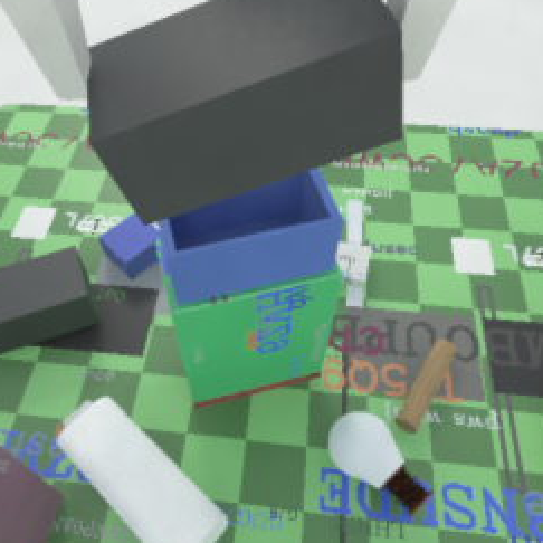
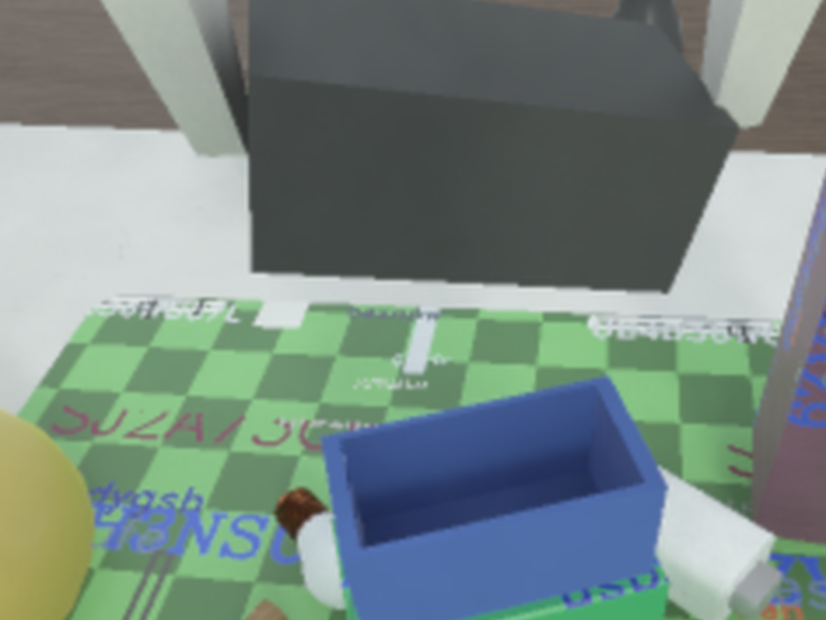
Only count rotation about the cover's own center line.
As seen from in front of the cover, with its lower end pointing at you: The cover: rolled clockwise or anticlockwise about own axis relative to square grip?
clockwise
